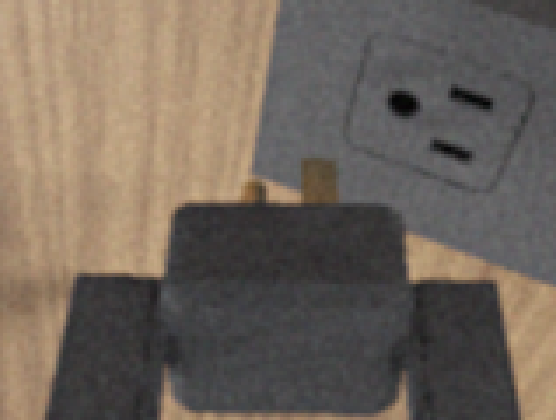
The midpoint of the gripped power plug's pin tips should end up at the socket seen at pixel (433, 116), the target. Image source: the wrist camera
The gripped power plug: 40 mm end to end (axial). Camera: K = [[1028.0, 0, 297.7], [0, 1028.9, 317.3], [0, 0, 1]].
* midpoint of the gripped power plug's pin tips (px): [288, 188]
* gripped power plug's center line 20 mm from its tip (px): [286, 268]
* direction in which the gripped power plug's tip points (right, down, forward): [0.00, -0.73, 0.68]
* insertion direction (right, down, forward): [0.33, -0.73, 0.60]
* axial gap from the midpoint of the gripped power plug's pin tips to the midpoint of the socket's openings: 20 mm
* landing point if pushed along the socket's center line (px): [324, 116]
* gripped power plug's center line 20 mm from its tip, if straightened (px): [247, 269]
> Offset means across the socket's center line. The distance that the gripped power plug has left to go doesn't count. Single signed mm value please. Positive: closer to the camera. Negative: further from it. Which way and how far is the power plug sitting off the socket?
-11
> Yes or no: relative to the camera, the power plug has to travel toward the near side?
Yes
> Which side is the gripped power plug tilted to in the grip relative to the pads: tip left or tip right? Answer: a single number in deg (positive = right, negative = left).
0
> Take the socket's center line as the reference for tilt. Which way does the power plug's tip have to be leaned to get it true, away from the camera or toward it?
Toward
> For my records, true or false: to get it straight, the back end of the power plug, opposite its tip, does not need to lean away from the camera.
False
